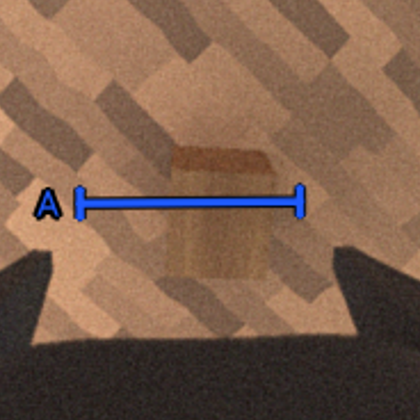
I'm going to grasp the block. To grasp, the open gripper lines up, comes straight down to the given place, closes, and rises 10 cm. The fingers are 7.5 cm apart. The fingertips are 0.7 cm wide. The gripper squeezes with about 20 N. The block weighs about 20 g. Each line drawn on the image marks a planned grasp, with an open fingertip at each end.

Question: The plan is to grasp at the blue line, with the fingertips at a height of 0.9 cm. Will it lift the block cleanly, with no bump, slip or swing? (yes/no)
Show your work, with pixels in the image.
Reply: Open fingertips: [80, 203] and [299, 201]
Way in: clear.
The fingers overlap it by 2.1 cm from their tips.
Width at the pads: 3.1 cm
Once gripped, the pads press on it head-on.
Weight: about 20 g
Center of mass: [217, 210], 0.1 cm horizontally from the middle of where it's gripped
The pads can hold that.
Answer: yes
